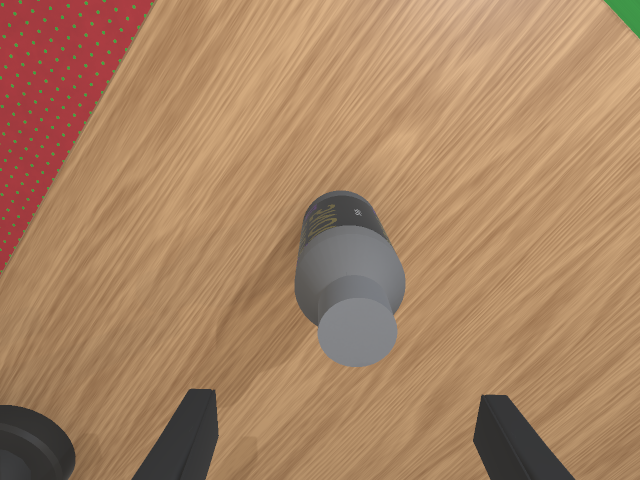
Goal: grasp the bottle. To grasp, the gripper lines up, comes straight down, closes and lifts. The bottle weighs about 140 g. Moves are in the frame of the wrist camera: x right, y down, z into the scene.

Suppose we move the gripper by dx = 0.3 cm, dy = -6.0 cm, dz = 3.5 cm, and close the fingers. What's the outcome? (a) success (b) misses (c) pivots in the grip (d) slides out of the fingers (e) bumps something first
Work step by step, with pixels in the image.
Open fingertips: (250, 210) and (448, 215)
Their height above the table: 10.3 cm
Way in: clear.
Between the pads: nothing. They close 1.5 cm to the side of it.
Answer: b

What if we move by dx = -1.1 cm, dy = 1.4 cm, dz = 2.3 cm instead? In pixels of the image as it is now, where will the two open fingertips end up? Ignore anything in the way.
(201, 424) and (418, 428)

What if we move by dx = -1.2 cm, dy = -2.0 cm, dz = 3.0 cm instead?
(205, 319) and (410, 324)
